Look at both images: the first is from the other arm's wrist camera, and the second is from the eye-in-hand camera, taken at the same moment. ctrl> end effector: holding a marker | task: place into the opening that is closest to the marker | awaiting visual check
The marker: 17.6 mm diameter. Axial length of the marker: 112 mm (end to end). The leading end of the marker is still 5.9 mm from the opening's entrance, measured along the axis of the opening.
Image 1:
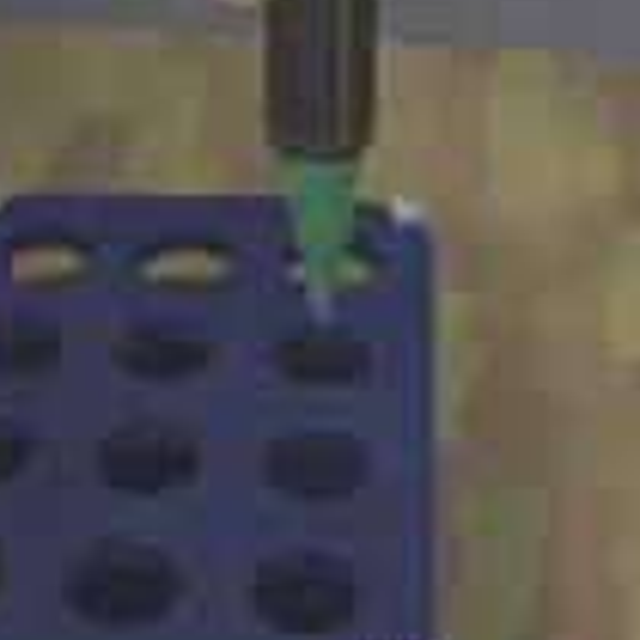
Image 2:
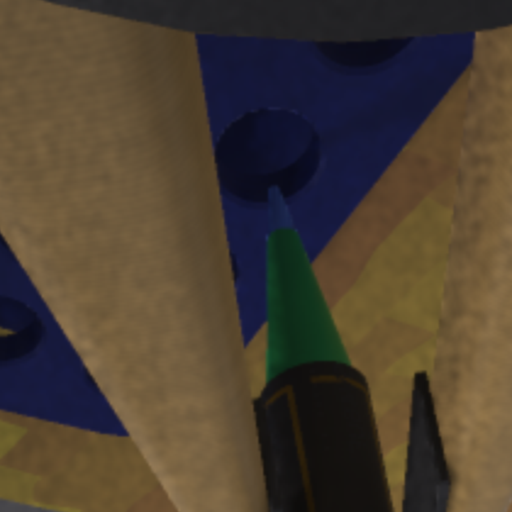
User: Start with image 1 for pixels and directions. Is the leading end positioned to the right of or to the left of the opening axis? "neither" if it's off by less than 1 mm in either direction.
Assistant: neither

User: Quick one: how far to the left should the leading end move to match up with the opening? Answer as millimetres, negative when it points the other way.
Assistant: 0

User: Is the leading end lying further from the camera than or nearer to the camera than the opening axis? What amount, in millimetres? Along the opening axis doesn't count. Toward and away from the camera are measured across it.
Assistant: 0 mm

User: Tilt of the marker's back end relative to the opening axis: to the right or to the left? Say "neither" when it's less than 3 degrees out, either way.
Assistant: neither
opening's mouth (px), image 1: (323, 350)
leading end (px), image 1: (322, 324)
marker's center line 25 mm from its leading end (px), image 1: (321, 206)
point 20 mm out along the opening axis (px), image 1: (323, 259)
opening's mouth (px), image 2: (268, 161)
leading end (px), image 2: (273, 190)
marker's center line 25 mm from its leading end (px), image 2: (298, 319)
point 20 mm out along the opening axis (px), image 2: (288, 262)
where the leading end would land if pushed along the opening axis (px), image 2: (268, 160)
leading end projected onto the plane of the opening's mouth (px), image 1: (322, 350)

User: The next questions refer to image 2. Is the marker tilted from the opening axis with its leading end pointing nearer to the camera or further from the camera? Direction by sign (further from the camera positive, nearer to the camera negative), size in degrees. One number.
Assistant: 0

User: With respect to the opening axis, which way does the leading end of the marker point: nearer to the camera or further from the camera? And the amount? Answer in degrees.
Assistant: 0 degrees
